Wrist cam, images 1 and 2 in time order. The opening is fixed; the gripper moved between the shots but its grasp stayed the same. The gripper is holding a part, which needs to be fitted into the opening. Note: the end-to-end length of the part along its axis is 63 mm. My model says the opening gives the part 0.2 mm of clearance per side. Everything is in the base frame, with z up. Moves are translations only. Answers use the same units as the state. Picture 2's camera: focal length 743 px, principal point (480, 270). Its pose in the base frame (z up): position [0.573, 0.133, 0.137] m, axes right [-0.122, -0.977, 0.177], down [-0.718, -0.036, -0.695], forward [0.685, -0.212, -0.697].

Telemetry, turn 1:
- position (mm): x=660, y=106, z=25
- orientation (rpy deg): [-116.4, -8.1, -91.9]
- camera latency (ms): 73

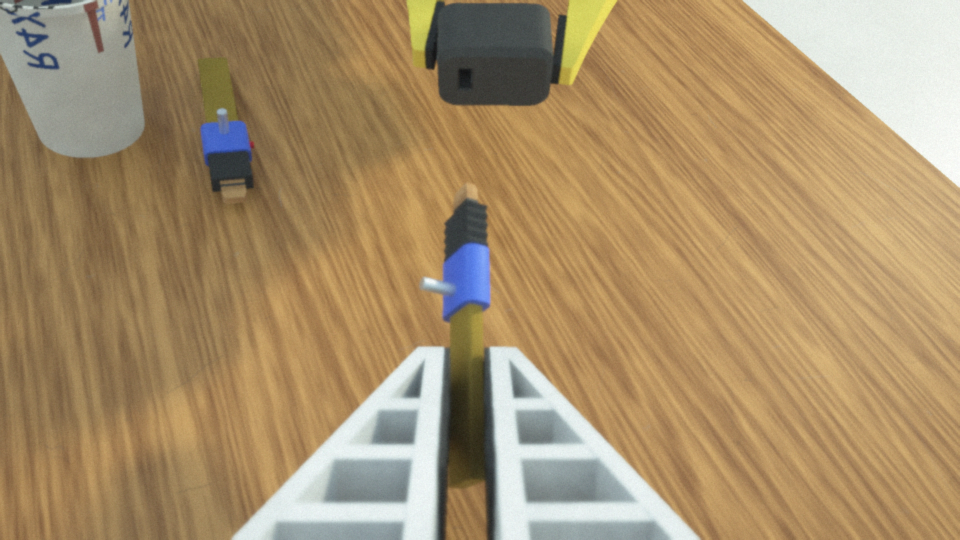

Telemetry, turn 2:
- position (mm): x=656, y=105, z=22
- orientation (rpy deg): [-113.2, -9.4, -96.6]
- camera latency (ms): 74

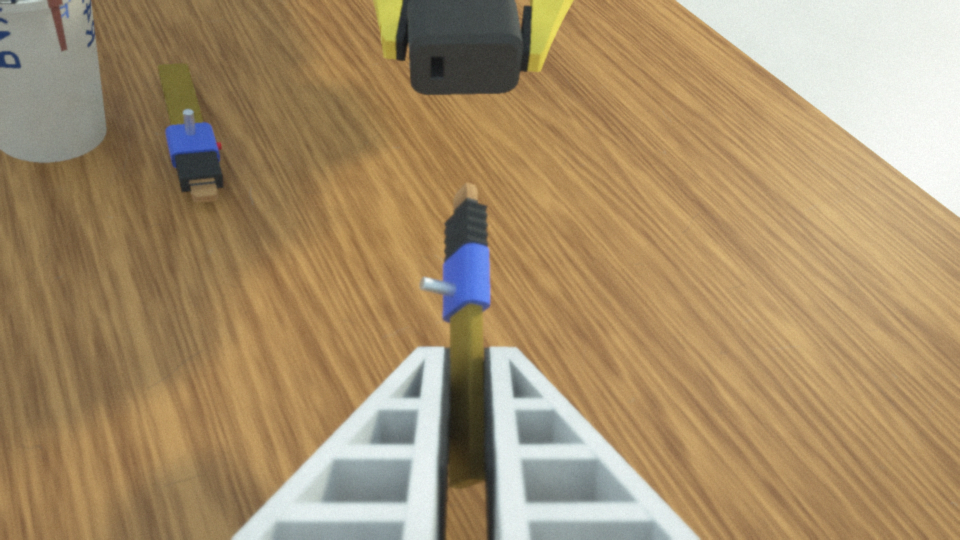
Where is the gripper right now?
x=656, y=105, z=22
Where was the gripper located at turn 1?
x=660, y=106, z=25
